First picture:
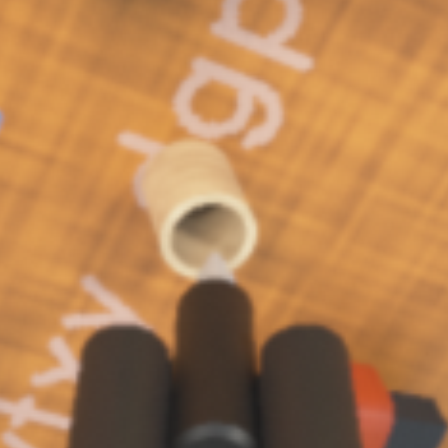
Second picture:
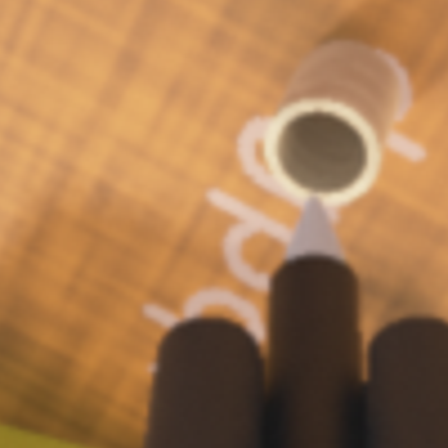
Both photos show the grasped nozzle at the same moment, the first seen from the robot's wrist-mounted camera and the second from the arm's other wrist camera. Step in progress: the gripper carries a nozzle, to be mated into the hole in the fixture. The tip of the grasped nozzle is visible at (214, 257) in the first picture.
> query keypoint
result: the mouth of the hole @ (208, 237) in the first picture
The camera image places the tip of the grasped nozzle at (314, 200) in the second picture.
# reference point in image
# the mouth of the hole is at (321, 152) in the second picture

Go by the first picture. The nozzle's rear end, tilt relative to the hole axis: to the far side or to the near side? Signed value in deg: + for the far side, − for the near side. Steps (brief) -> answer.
Tip at (214, 257)
30 mm back along its center line: (214, 359)
If it were straight, that would be at (260, 378)
The difference has a component of 30.2 px to the near side
At about 6.13 px/mm, that's 30.2 / 6.13 = 4.9 mm
Its rear end leans asin(4.9 / 30) = 9° that way, so its tip points to the far side
Answer: -9

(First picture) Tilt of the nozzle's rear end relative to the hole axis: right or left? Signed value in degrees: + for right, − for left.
-9

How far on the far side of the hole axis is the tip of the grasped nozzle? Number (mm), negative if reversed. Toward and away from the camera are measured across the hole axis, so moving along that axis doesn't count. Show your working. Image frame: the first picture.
The first picture: tip at (214, 257), hole at (208, 237)
The second picture: tip at (314, 200), hole at (321, 152)
Let g be the gap along the axis, d the offset away from the first picture's camera, and s the offset to the right in the first picture
s ≈ -0.2 mm
In the first picture it looks 3.2 mm out along the axis: 0.54 g + 0.84 d = 3.2
In the second picture it looks 5.7 mm out along the axis: 0.5 g - 0.69 d + 0.52 s = 5.7
Solving: g = 8.9 mm, d = -1.9 mm
Answer: -1.9
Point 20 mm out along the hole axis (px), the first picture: (235, 308)
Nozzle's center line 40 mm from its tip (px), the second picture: (314, 429)
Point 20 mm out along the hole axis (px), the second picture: (289, 232)
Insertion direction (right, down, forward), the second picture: [0.20, -0.53, 0.82]
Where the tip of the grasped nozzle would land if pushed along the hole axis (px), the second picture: (327, 165)
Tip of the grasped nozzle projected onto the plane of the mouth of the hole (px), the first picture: (203, 227)
